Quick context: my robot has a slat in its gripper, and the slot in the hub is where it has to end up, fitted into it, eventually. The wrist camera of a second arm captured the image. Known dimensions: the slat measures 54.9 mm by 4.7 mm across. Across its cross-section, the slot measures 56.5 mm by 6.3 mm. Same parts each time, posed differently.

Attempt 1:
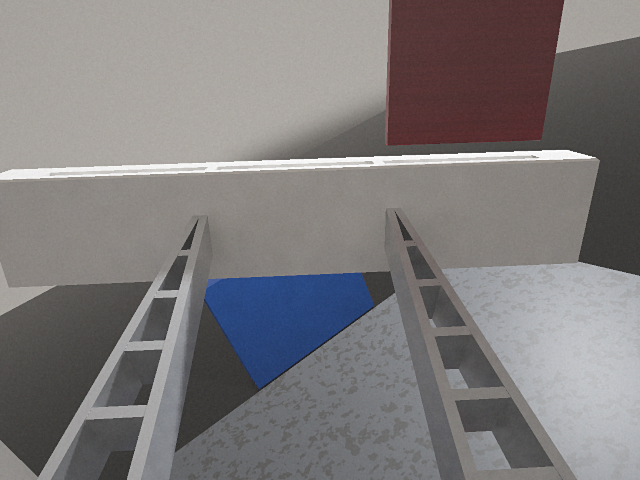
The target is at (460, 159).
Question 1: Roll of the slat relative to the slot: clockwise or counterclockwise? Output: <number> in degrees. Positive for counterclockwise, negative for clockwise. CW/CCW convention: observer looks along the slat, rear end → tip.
0

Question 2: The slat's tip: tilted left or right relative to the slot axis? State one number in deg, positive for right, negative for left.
0

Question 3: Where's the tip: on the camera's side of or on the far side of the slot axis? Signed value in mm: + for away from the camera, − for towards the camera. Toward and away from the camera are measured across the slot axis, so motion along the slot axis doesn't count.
0.0

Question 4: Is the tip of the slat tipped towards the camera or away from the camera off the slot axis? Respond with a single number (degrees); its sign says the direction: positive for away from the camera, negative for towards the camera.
0

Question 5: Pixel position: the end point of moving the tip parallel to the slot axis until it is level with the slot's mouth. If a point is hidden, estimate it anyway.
(460, 159)

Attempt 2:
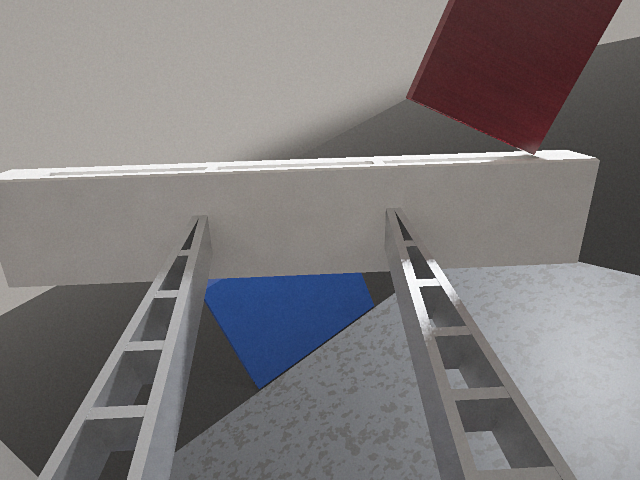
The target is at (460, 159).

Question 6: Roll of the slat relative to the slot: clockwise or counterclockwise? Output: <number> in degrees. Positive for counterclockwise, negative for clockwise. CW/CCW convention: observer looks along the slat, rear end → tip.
+10

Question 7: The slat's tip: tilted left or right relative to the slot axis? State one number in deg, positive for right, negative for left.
-22

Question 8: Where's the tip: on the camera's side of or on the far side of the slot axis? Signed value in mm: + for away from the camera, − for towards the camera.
+1.4

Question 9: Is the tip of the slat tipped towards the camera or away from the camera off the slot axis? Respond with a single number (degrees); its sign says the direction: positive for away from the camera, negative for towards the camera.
-9

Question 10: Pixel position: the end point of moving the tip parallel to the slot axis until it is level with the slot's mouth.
(469, 158)

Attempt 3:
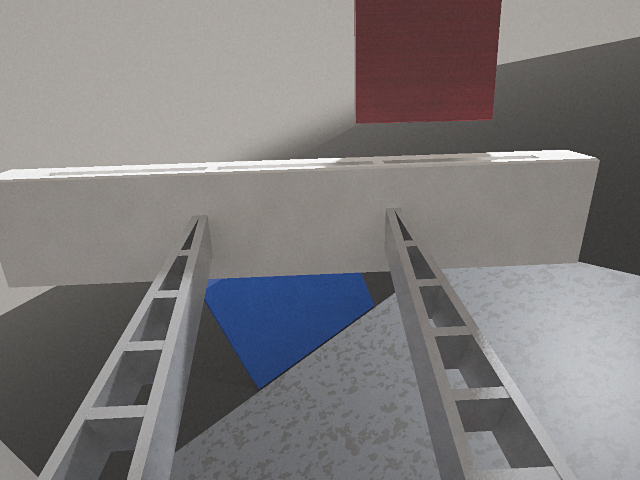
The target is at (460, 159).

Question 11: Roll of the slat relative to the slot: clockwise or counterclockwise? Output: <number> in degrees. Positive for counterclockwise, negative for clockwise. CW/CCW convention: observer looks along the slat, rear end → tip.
0

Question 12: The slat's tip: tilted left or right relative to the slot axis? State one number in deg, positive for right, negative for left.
+2

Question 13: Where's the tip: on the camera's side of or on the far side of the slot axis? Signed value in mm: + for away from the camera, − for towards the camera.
+19.8

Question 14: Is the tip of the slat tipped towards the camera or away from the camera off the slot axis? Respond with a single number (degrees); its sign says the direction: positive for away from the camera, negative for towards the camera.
-6

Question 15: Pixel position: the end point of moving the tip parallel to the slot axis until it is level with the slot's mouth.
(421, 150)

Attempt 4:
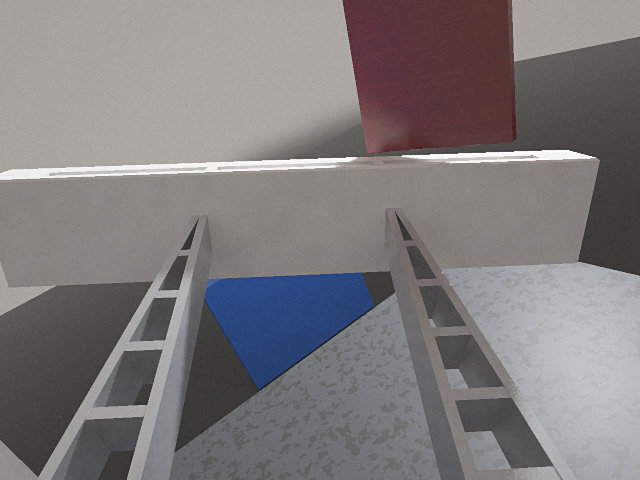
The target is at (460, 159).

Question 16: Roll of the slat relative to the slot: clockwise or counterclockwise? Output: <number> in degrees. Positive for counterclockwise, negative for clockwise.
-39

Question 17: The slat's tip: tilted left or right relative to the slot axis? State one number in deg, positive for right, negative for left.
+10

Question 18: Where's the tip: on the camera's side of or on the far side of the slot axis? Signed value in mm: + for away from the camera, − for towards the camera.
+0.4

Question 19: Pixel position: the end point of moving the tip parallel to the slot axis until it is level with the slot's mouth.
(433, 158)
